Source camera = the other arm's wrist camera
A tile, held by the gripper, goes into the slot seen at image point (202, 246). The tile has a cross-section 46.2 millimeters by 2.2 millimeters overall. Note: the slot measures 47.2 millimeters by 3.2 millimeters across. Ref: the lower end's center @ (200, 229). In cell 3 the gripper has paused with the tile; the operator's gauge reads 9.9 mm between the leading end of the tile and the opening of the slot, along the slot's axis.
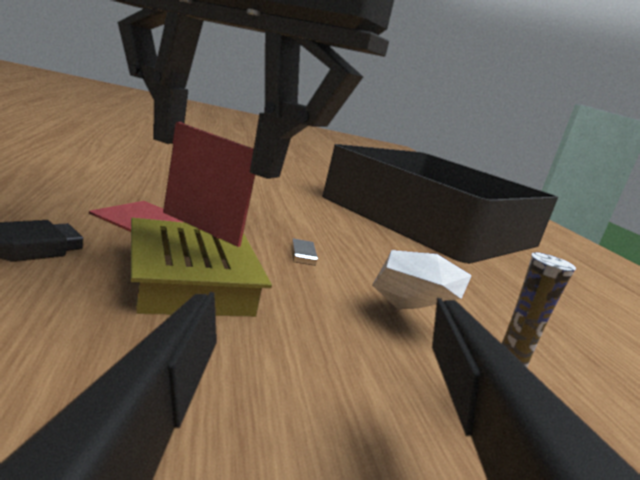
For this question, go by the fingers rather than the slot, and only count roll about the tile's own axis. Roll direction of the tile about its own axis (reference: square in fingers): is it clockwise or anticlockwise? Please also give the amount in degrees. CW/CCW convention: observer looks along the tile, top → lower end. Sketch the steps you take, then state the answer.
Across its lower end, its midline runs from (164, 212) to (239, 247)
Square in the fingers, that would run from (164, 212) to (239, 247)
So it's rolled about 0°
Final answer: 0°
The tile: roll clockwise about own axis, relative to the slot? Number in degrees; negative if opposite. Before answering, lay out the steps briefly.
Across its lower end, its midline runs from (164, 212) to (239, 247)
Matched to the slot, that would run from (194, 212) to (207, 249)
So it's rolled about 41° anticlockwise
Final answer: -41
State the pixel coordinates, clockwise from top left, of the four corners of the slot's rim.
(193, 228), (199, 229), (212, 268), (205, 267)
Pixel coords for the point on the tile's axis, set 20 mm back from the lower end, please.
(207, 188)
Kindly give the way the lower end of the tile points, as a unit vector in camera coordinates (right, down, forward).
[-0.24, 0.92, 0.32]
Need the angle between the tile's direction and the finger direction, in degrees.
2
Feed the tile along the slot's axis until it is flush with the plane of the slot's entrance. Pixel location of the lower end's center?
(197, 248)
